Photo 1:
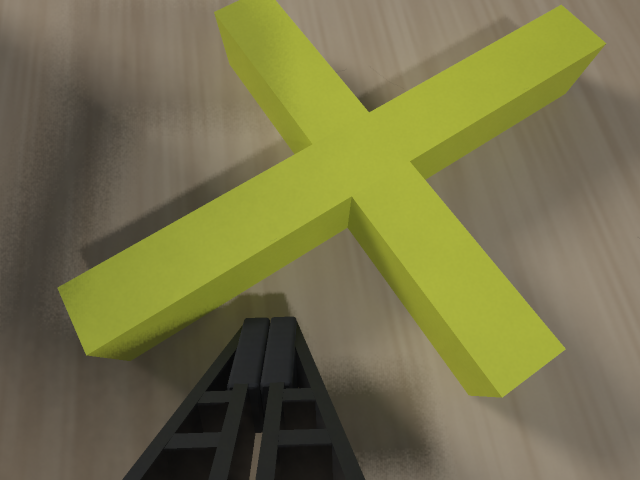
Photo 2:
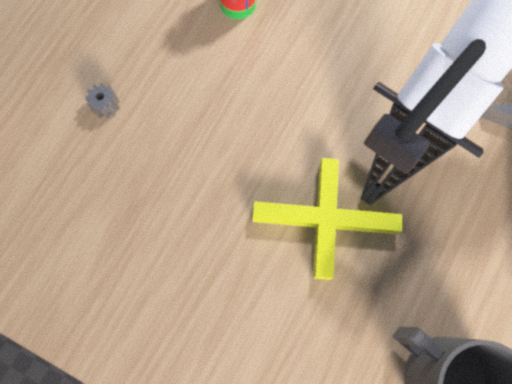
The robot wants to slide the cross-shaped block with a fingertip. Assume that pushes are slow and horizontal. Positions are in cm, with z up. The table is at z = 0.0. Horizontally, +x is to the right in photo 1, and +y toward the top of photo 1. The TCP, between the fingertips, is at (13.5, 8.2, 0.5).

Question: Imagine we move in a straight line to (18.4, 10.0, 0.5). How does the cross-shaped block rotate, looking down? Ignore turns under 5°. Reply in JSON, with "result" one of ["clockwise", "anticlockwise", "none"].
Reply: {"result": "anticlockwise"}
